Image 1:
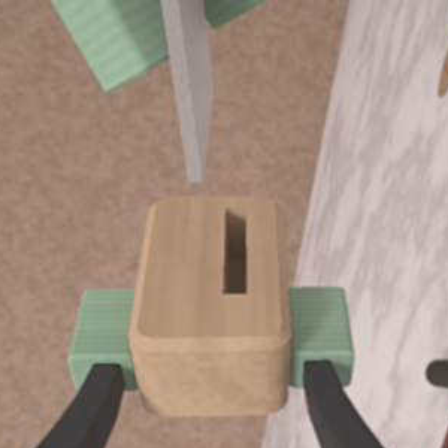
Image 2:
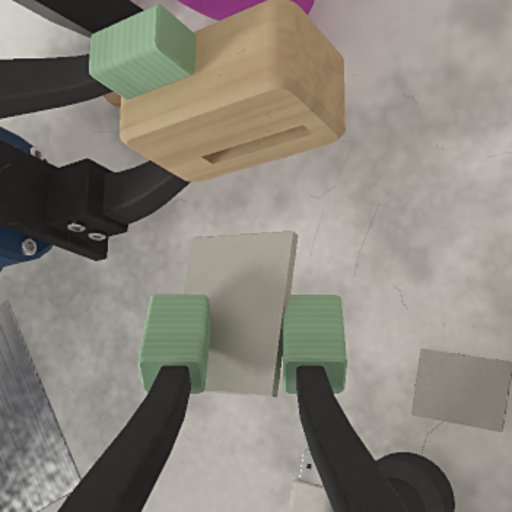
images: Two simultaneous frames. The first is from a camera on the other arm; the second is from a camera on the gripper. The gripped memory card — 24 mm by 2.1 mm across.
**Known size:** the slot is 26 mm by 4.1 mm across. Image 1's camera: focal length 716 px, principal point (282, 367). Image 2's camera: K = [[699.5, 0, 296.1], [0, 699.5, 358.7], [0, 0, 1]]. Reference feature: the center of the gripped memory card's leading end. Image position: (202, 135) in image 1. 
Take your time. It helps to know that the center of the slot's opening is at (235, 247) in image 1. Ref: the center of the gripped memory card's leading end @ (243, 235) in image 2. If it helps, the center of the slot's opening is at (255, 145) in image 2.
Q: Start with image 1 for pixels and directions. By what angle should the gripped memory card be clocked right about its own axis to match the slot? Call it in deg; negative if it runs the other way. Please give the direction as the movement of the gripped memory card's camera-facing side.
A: 3.0
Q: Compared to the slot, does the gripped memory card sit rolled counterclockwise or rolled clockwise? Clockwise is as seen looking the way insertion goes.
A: clockwise
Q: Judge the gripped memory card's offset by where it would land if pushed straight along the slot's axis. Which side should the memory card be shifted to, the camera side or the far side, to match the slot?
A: The camera side, 0.8 mm.
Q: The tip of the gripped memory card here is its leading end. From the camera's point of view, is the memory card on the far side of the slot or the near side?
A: The far side
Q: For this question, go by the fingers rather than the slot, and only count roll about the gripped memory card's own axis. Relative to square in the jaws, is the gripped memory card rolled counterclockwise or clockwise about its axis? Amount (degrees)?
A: counterclockwise, 29.1°
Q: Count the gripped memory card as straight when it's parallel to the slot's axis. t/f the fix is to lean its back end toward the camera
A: false
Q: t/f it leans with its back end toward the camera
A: true
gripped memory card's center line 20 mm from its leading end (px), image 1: (186, 11)
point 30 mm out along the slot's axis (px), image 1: (229, 88)
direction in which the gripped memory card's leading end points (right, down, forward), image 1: [0.02, 0.60, 0.80]
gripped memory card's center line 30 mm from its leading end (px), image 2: (222, 383)
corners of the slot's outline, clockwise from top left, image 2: (200, 156), (303, 124), (313, 133), (212, 164)
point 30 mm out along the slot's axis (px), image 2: (254, 280)
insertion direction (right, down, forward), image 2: [0.00, -0.98, 0.19]
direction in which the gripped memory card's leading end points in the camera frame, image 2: [0.12, -0.98, 0.16]
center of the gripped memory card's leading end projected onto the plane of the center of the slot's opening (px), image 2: (244, 135)
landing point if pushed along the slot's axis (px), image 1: (209, 246)
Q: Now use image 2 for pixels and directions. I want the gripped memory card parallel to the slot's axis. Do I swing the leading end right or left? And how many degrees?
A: left, 7.1°
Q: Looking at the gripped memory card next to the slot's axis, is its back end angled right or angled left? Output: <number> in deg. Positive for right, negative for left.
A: -7.1
